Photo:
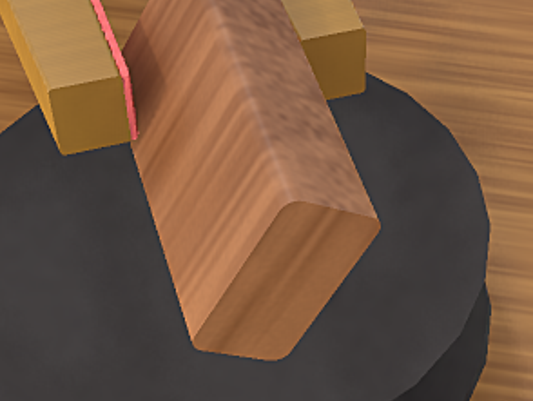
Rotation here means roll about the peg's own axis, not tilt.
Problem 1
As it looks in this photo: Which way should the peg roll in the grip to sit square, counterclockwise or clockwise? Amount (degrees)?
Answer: counterclockwise, 31 degrees
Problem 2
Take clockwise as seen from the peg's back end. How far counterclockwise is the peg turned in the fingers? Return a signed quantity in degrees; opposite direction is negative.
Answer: +31
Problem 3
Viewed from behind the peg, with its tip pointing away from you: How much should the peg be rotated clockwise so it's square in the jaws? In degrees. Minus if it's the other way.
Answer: +31
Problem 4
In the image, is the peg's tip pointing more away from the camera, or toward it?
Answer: toward
